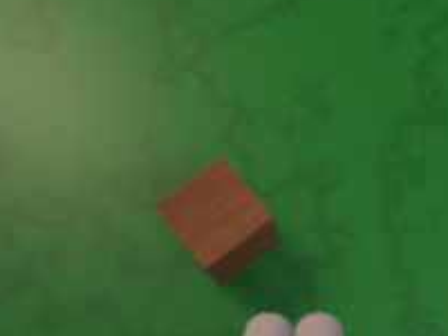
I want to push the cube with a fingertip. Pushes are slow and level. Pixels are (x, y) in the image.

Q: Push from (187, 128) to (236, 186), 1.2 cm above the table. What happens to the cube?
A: It slides, and turns clockwise by about 40° (seen from above).
